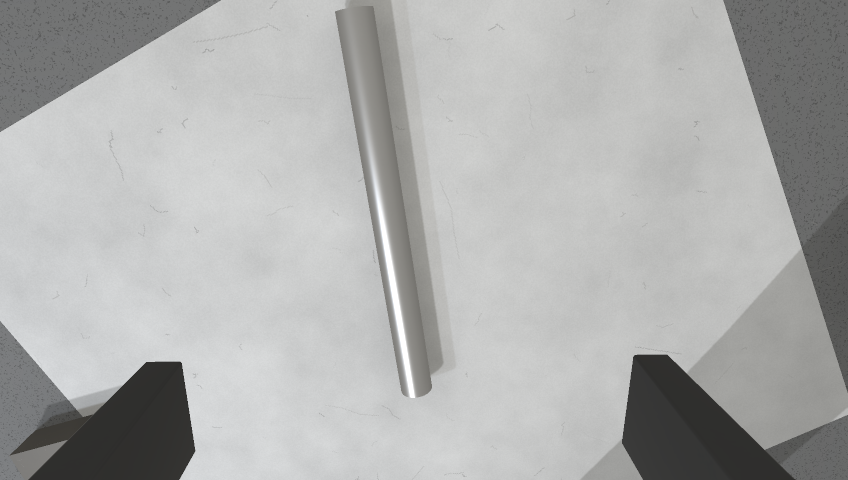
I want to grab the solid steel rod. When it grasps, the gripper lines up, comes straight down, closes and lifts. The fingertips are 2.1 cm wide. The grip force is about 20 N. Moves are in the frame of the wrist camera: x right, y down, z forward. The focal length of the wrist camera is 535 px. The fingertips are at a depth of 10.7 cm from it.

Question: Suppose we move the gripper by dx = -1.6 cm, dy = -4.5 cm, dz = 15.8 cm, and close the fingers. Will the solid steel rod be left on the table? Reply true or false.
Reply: false

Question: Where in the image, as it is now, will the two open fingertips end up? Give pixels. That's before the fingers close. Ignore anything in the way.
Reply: (296, 215) and (474, 214)

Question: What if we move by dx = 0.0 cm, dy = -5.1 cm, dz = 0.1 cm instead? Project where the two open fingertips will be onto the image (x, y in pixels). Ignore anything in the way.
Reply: (191, 153) and (625, 151)
